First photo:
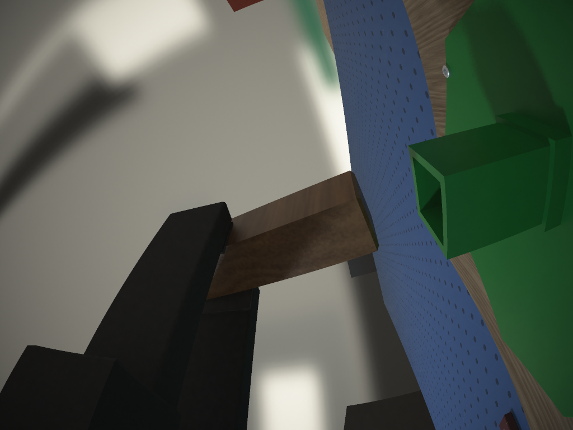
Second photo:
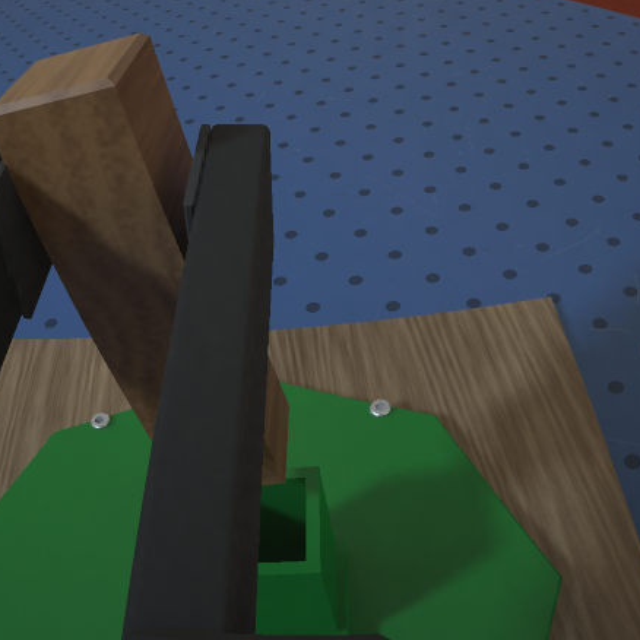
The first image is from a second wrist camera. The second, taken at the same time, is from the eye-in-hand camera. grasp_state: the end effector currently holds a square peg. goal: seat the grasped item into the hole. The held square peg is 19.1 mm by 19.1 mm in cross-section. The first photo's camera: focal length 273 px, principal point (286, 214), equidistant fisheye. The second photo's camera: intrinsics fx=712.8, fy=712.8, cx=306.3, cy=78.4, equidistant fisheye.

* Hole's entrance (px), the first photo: (428, 199)
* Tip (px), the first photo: (366, 207)
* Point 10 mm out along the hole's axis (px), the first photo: (397, 208)
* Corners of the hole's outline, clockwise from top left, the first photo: (412, 156), (440, 182), (443, 246), (419, 211)
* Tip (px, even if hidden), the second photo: (239, 451)
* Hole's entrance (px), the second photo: (255, 520)
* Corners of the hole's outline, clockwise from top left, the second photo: (210, 481), (305, 477), (305, 561), (202, 563)
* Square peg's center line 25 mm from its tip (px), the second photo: (194, 362)
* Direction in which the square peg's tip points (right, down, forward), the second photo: [0.25, 0.90, 0.36]
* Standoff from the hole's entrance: 19 mm
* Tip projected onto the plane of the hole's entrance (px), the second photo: (256, 499)
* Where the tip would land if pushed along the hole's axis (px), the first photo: (422, 191)
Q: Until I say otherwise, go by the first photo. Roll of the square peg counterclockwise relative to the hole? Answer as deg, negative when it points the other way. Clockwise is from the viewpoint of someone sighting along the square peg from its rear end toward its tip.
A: 0
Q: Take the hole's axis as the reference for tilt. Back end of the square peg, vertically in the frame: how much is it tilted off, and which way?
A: 4°, down
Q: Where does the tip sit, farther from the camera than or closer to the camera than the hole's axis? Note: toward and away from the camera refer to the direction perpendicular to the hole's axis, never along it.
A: Farther
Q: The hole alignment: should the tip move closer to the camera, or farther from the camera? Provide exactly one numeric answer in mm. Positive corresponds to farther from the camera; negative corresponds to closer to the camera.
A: -4
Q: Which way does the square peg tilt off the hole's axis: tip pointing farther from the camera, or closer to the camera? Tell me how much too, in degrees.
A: 7° closer
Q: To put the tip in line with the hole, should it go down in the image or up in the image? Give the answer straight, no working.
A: Down
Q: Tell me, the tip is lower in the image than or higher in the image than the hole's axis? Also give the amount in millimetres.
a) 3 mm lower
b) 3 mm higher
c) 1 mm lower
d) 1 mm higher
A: b
